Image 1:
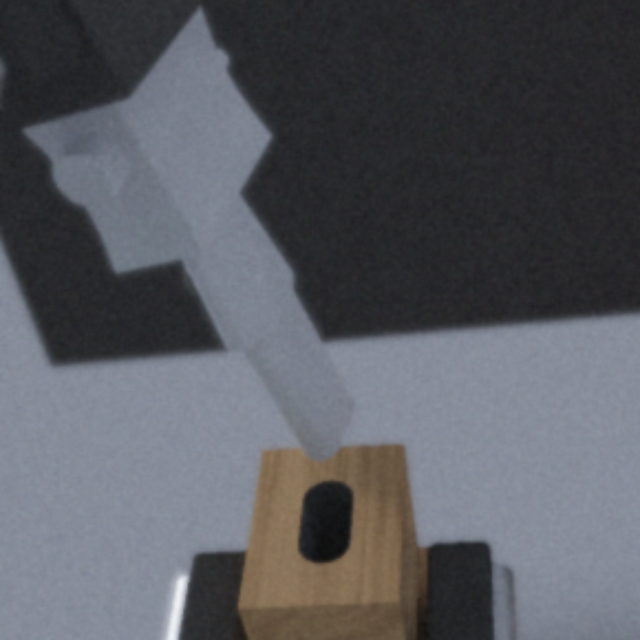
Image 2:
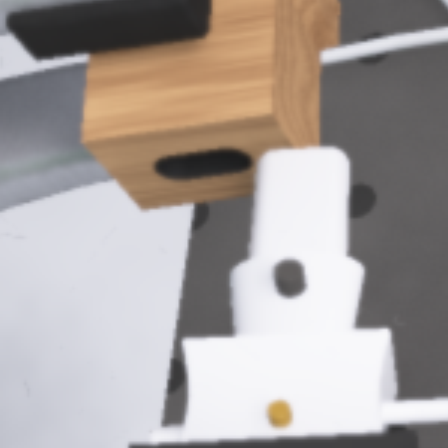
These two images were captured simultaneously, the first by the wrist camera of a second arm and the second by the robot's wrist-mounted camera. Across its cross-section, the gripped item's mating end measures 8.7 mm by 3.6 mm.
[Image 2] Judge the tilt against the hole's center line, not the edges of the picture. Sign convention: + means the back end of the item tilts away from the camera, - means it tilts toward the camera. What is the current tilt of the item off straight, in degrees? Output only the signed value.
-17.6
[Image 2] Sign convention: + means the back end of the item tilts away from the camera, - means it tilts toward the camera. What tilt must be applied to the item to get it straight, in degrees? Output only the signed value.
+17.6
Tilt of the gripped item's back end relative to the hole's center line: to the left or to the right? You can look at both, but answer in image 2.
left
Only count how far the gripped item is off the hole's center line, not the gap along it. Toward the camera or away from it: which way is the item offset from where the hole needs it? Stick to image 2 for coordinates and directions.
Toward
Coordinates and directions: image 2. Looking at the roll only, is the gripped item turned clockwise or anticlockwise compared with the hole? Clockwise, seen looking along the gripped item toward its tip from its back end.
clockwise
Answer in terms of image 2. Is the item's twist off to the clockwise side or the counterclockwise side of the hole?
clockwise
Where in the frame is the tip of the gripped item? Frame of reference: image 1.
(332, 430)
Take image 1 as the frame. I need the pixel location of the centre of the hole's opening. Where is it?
(326, 520)
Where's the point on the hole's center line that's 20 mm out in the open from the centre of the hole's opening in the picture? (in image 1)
(288, 349)
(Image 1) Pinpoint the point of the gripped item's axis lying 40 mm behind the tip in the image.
(92, 22)
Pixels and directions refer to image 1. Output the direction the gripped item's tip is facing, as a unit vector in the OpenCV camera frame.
[0.33, 0.67, 0.66]
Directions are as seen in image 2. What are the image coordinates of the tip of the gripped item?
(303, 162)
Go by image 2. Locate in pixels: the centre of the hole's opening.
(203, 164)
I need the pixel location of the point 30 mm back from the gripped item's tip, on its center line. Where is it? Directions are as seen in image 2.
(289, 411)
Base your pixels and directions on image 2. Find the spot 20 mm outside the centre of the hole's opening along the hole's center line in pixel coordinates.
(193, 357)
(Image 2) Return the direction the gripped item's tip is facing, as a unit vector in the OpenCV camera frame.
[-0.02, -0.76, 0.65]
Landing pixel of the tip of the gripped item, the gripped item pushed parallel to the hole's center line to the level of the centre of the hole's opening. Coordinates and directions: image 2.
(303, 150)
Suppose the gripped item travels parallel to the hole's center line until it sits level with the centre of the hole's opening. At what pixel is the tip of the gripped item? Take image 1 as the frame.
(334, 440)
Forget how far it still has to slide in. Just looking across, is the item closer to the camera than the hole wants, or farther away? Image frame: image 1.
farther away
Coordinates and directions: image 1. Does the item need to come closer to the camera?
Yes.
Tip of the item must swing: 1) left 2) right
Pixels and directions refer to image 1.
1
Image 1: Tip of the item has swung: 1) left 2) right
2
